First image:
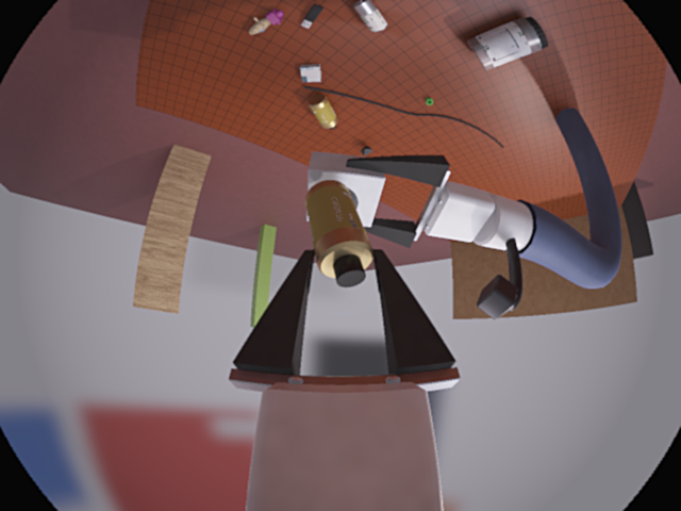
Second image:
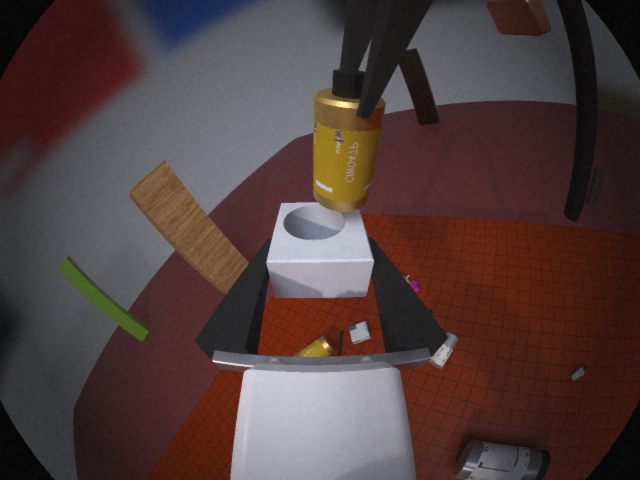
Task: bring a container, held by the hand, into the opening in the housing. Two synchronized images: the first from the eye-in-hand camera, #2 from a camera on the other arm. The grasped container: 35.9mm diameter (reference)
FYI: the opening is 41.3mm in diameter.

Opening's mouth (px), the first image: (335, 203)
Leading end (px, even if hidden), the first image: (327, 197)
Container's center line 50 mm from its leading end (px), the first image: (340, 242)
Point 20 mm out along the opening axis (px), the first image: (335, 218)
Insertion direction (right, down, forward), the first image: [0.00, -0.79, 0.62]
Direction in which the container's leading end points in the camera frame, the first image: [-0.22, -0.77, 0.60]
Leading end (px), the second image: (340, 195)
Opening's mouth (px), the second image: (314, 220)
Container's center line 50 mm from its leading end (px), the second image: (347, 124)
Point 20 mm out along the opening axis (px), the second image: (313, 193)
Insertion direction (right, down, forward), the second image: [0.01, 0.78, 0.63]
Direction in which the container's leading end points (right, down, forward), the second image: [-0.02, 0.62, 0.78]
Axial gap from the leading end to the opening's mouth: 14.4 mm
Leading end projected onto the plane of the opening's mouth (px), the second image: (339, 213)
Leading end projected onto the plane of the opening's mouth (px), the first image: (327, 186)
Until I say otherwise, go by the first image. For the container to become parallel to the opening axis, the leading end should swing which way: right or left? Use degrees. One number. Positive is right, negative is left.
13
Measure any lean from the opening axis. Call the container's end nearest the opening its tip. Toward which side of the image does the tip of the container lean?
Left
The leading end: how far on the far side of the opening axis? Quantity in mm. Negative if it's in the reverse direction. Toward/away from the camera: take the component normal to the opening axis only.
-18.2
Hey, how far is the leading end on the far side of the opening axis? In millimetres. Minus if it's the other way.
-18.2
